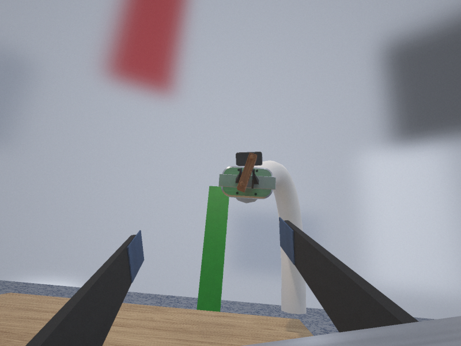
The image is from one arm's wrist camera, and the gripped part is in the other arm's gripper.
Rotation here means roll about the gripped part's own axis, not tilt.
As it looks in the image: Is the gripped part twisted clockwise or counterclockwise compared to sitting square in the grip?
clockwise

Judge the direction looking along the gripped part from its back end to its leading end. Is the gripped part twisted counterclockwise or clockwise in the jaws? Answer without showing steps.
counterclockwise

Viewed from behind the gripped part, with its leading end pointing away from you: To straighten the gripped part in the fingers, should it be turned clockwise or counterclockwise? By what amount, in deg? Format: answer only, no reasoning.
clockwise, 16.5 deg
